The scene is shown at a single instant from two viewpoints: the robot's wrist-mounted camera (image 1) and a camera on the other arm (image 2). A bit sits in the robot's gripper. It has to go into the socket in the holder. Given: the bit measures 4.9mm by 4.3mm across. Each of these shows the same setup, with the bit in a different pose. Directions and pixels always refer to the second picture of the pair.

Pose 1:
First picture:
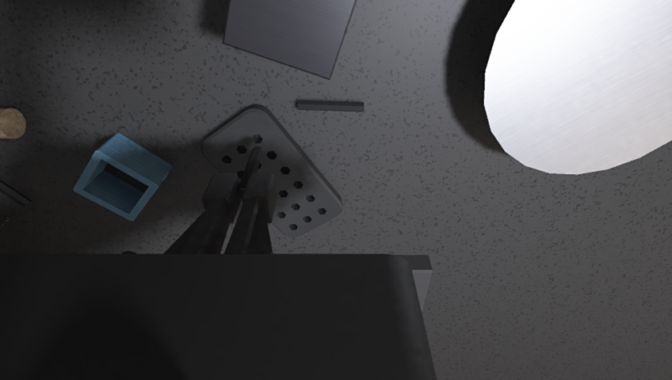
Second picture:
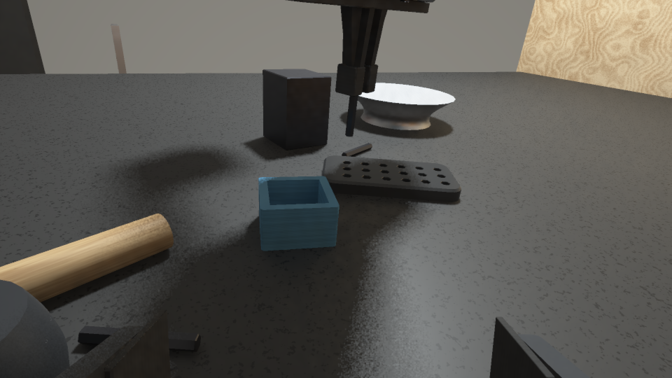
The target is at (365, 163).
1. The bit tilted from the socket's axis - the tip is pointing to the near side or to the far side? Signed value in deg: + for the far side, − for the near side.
2

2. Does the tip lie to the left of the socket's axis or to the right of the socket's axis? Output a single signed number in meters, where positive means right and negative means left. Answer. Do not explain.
-0.0111

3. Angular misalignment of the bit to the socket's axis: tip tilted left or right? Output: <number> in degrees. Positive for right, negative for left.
-2

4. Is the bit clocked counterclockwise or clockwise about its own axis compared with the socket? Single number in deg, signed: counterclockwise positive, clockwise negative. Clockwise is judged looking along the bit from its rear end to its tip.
-17

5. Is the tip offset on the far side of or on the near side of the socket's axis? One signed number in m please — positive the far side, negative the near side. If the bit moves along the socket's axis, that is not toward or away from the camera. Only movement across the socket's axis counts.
0.0033
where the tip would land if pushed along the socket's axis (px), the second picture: (346, 160)

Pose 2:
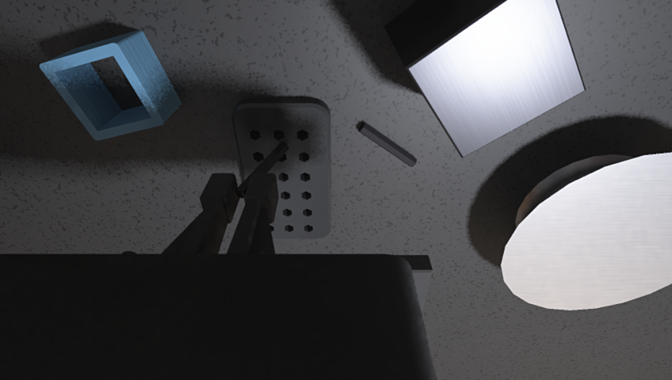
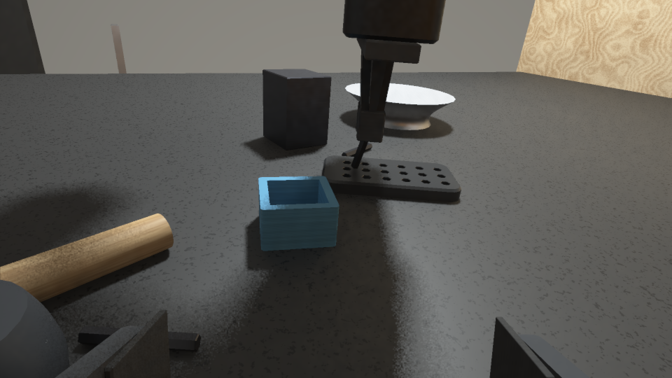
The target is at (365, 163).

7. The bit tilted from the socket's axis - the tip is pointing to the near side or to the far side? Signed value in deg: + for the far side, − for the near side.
26

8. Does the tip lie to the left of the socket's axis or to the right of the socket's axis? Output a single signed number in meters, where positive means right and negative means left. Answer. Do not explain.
-0.0059

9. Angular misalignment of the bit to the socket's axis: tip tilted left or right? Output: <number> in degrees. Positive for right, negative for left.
-11

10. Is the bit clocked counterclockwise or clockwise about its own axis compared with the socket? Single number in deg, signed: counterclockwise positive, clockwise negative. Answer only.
16

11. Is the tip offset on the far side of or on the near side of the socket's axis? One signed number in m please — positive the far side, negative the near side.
-0.0082
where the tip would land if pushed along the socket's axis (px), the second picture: (354, 167)

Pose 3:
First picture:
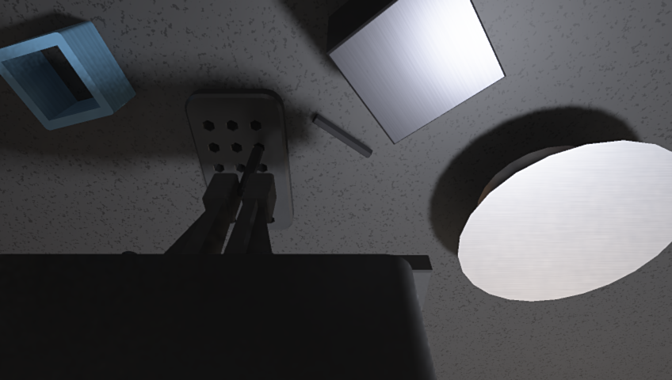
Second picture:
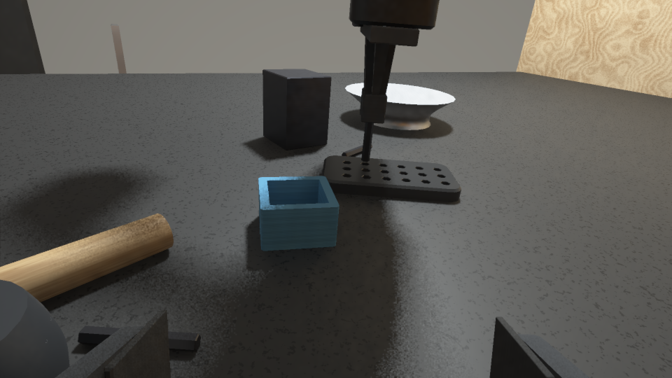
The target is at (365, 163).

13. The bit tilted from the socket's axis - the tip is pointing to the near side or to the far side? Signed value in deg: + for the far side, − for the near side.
0

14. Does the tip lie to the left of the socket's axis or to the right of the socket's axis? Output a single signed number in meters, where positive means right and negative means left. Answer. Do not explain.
-0.0001

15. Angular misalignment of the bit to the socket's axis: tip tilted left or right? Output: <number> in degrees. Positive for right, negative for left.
0

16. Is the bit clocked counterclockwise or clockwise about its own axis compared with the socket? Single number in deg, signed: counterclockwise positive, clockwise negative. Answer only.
0

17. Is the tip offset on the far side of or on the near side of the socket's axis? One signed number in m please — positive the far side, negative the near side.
0.0000
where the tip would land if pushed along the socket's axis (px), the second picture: (364, 163)
